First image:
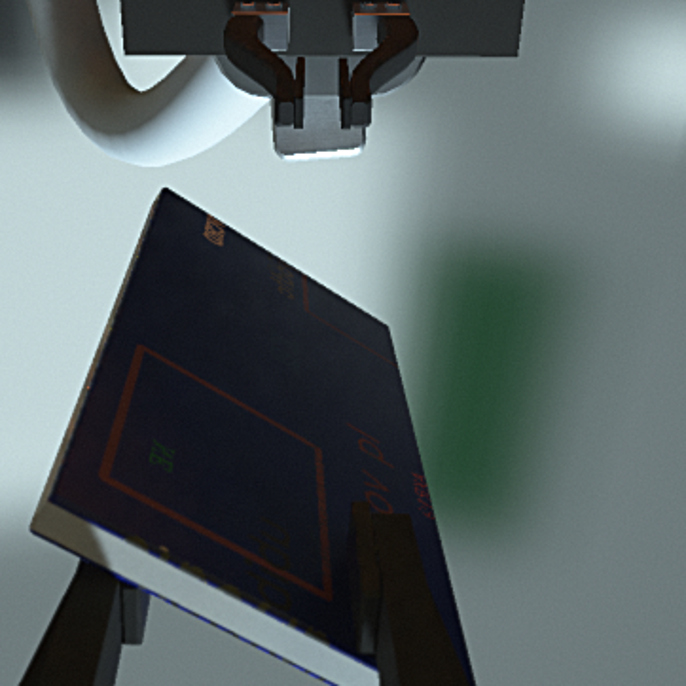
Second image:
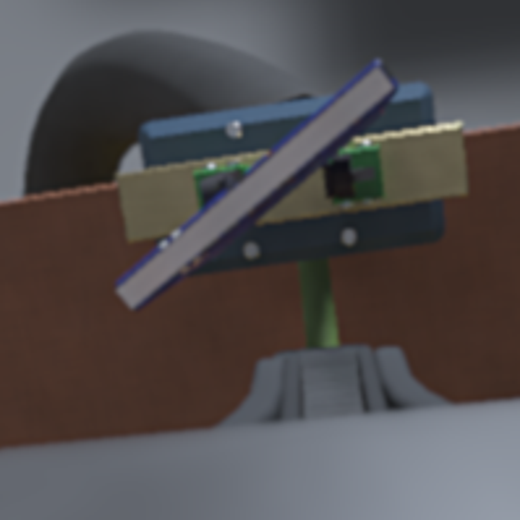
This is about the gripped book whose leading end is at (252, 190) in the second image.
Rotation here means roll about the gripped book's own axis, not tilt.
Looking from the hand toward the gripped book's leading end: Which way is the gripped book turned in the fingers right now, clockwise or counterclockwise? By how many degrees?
clockwise, 31.1°
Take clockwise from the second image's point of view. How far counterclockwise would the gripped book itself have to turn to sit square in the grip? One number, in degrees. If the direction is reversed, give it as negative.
-31.1
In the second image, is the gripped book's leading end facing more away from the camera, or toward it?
toward
